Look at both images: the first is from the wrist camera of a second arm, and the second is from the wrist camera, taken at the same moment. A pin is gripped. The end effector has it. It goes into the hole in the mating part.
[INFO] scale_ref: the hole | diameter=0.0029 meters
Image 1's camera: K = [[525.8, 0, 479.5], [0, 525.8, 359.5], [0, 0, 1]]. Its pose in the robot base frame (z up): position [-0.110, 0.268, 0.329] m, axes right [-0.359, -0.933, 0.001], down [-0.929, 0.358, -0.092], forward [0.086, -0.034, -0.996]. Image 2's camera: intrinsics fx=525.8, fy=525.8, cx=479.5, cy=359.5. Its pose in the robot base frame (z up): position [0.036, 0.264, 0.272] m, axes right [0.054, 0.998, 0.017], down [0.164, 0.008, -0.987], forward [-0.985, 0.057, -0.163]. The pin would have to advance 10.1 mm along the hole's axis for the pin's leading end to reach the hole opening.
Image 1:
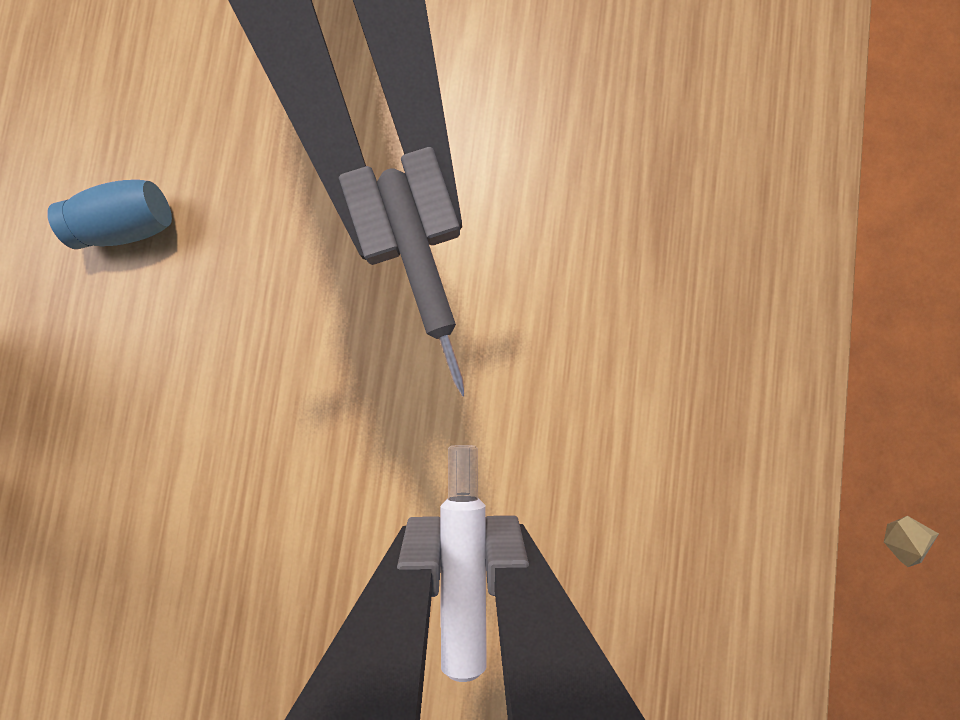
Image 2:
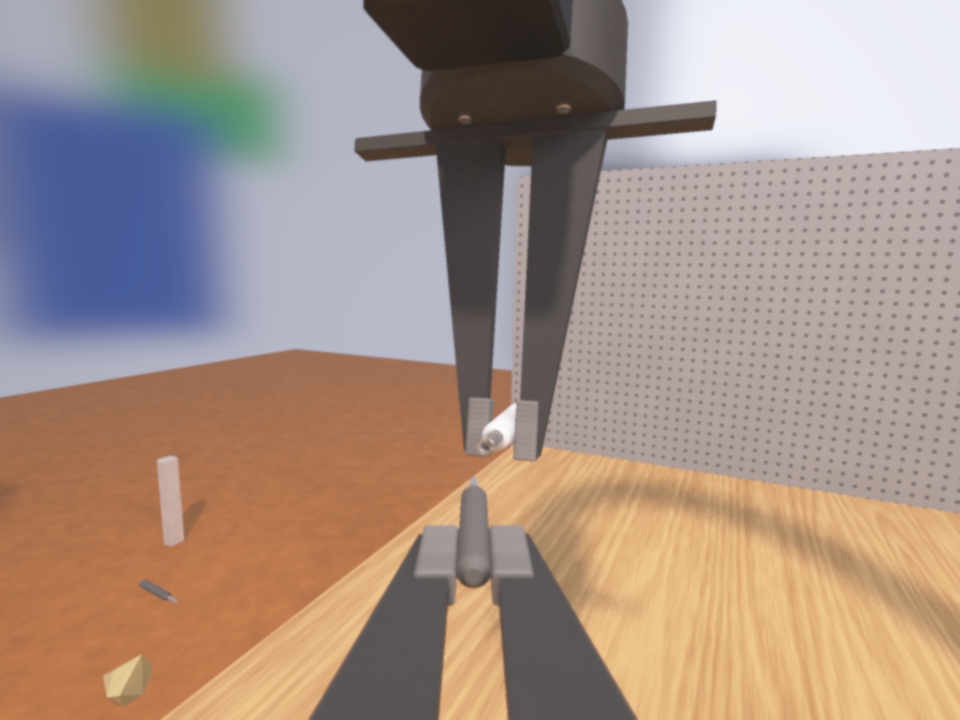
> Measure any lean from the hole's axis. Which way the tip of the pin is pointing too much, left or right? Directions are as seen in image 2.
It points too much to the left.

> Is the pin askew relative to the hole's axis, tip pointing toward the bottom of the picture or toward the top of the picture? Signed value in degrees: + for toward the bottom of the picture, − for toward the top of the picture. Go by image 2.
0

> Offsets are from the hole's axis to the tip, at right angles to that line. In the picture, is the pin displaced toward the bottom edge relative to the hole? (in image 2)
Yes
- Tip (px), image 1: (463, 396)
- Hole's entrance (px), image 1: (462, 446)
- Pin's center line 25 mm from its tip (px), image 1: (427, 288)
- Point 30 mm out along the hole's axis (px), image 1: (462, 301)
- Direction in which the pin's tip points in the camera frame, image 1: [0.32, 0.95, -0.06]
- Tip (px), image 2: (473, 476)
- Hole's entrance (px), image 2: (485, 447)
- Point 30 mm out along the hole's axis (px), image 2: (449, 481)
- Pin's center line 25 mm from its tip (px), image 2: (473, 513)
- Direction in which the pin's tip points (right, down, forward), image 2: [-0.01, -0.13, 0.99]
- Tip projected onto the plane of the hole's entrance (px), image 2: (484, 465)
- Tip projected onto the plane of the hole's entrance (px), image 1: (463, 443)
